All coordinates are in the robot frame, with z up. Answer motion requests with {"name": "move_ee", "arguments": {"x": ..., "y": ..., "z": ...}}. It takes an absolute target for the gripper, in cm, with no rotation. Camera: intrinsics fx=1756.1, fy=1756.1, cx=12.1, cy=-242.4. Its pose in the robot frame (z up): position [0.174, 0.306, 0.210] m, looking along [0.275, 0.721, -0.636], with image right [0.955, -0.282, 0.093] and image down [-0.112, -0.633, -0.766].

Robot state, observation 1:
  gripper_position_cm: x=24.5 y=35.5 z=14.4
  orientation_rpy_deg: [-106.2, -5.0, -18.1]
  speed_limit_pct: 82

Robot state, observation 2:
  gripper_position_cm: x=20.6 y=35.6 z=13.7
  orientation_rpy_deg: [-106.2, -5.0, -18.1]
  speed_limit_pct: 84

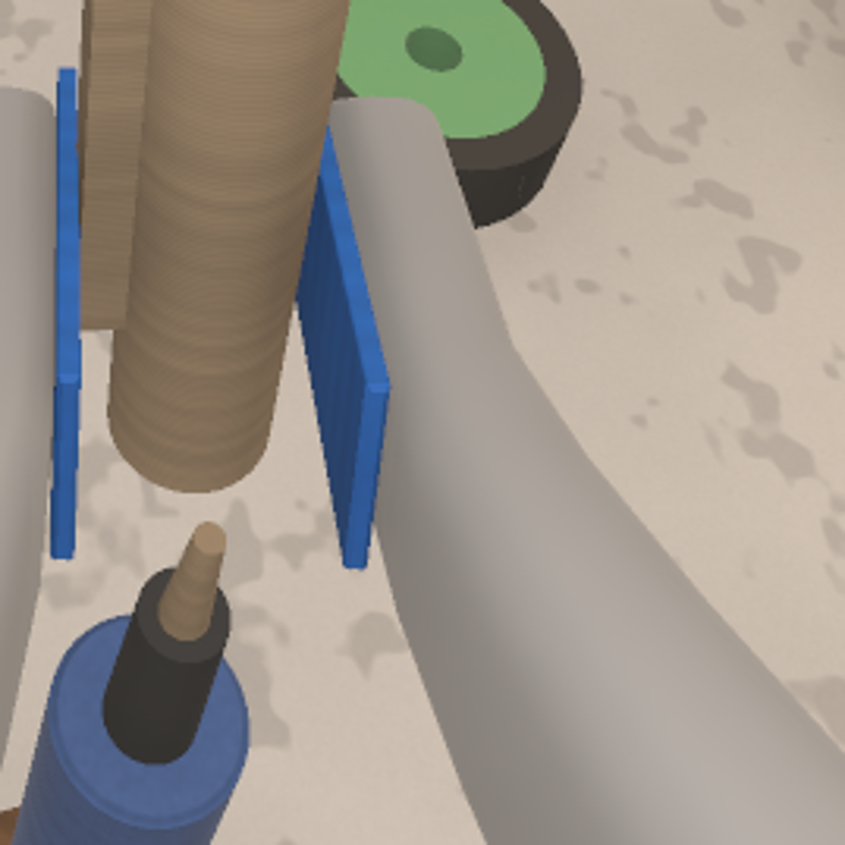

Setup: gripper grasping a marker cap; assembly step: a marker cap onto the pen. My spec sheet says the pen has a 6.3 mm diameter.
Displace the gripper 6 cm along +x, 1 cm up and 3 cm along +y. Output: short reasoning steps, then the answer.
Now at x=20.6 y=35.6 z=13.7
Move by x=6.0 y=3.0 z=1.0
x: 20.6 + 6.0 = 26.6
y: 35.6 + 3.0 = 38.6
z: 13.7 + 1.0 = 14.7
Final answer: {"name": "move_ee", "arguments": {"x": 26.6, "y": 38.6, "z": 14.7}}
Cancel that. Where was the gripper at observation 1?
x=24.5 y=35.5 z=14.4
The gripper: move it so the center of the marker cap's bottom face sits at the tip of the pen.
{"name": "move_ee", "arguments": {"x": 20.7, "y": 35.2, "z": 13.1}}
